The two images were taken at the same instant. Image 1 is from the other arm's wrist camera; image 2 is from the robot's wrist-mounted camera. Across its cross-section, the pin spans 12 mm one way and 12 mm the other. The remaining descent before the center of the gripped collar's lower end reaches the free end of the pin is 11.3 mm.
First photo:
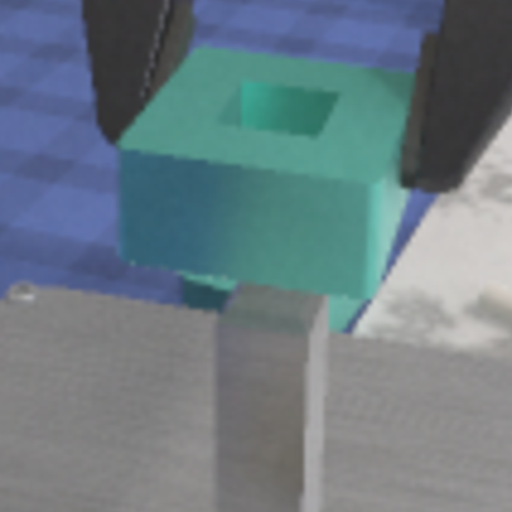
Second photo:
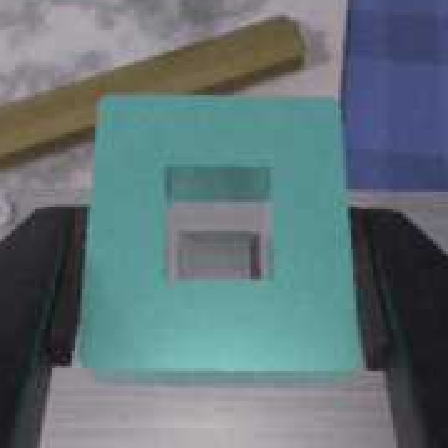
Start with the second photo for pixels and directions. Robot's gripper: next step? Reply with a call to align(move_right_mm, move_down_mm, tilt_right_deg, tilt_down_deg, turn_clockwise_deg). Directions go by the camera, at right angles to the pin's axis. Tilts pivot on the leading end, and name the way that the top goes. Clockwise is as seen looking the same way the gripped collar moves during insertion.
align(0.0, 0.3, 0, 0, 0)
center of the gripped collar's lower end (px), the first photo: x=275, y=217
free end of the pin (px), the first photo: x=274, y=292
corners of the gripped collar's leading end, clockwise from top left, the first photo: x=196, y=146, x=414, y=176, x=373, y=304, x=115, y=263
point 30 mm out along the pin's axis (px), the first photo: x=279, y=80
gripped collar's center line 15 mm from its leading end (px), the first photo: x=278, y=109
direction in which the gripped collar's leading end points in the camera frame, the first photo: [-0.04, 0.94, 0.35]
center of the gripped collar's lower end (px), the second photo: x=218, y=252
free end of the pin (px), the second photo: x=218, y=273
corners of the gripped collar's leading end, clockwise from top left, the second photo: x=110, y=135, x=327, y=136, x=345, y=388, x=91, y=385
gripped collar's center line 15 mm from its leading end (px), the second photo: x=218, y=221
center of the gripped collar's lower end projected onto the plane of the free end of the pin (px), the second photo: x=218, y=271
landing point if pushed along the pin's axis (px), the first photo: x=273, y=294
